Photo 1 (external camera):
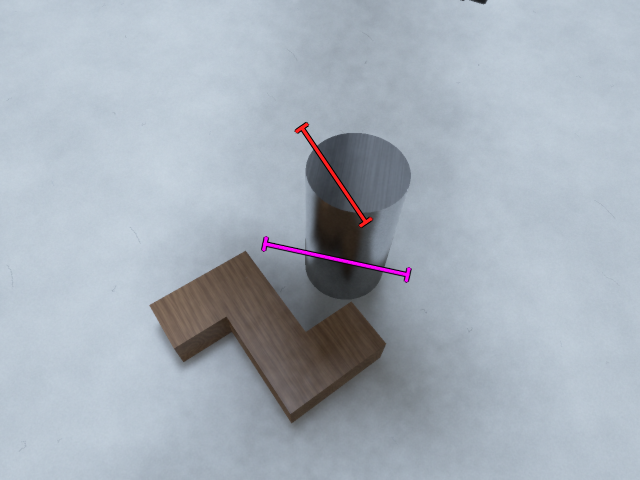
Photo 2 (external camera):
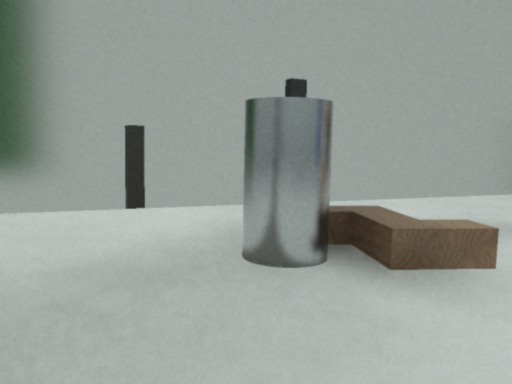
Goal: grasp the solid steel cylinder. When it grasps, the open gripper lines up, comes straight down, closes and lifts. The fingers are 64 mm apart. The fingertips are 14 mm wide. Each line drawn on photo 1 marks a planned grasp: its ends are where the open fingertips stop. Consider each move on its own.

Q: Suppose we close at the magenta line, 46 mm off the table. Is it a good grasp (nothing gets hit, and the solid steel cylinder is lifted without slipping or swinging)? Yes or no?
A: No

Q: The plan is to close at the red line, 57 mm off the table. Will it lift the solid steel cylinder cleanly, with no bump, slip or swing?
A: No
